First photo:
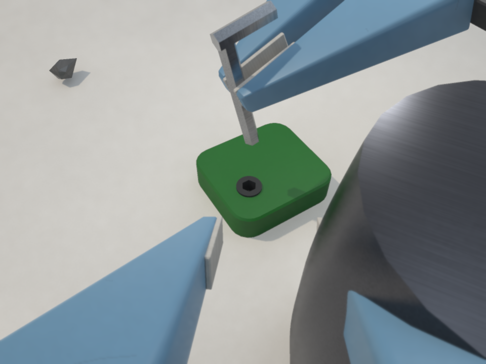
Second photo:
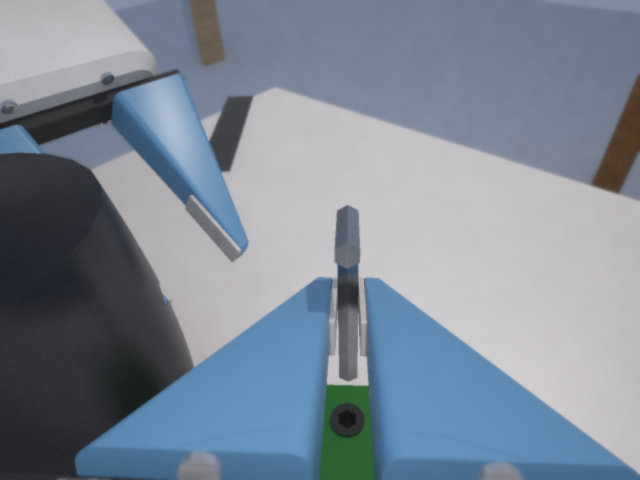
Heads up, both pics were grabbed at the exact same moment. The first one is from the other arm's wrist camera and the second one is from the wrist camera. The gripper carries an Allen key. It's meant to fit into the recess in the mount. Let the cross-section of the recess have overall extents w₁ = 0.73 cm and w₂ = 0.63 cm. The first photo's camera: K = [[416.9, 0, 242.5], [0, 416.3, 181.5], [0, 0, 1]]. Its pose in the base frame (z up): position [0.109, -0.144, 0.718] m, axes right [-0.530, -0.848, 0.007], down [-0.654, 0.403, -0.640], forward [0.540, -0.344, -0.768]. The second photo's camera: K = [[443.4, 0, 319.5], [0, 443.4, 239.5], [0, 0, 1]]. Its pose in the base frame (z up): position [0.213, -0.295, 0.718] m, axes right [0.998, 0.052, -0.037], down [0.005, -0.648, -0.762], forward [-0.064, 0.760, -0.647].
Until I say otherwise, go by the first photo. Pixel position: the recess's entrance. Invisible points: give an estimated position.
[249, 185]

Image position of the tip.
[252, 140]

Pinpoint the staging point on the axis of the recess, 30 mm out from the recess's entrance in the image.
[250, 140]

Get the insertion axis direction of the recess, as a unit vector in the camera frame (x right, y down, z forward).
[-0.01, 0.64, 0.77]

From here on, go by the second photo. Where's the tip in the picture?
[348, 374]

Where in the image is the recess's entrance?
[347, 418]

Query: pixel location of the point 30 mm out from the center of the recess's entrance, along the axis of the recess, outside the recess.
[347, 371]

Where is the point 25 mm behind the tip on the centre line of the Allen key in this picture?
[348, 310]

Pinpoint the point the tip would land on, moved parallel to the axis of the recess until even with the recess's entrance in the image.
[348, 421]

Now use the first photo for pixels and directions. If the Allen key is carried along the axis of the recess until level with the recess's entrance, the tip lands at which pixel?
[250, 184]

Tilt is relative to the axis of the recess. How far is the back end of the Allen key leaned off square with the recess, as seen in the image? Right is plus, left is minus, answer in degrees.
-11°

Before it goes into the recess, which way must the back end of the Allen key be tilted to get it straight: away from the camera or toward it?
The back end must be tilted 8° away from the camera.

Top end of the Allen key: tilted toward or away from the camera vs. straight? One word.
toward

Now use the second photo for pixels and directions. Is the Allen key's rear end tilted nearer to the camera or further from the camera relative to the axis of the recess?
further

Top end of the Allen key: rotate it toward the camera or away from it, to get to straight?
Toward
